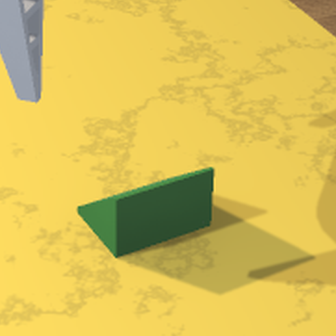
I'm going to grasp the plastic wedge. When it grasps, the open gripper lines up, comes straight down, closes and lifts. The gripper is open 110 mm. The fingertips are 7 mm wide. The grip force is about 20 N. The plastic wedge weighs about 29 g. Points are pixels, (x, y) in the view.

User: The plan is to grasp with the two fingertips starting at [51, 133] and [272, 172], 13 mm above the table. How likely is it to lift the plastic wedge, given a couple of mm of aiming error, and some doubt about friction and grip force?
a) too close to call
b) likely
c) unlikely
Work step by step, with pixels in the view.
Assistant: Way in: clear.
Between the pads: nothing. They close 12 mm to the side of it.
Answer: c
